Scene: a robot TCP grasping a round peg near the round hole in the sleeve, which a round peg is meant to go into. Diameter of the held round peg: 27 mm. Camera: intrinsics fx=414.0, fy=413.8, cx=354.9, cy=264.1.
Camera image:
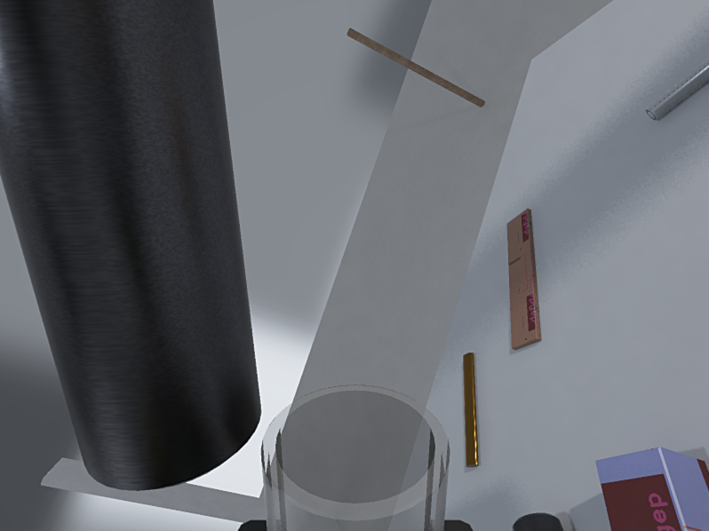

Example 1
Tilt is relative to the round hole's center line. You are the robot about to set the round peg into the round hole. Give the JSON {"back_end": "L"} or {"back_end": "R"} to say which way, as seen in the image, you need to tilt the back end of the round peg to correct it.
{"back_end": "R"}
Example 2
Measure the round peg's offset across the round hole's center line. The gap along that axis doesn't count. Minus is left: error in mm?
-29 mm
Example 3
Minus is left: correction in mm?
29 mm
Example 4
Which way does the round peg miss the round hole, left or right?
left
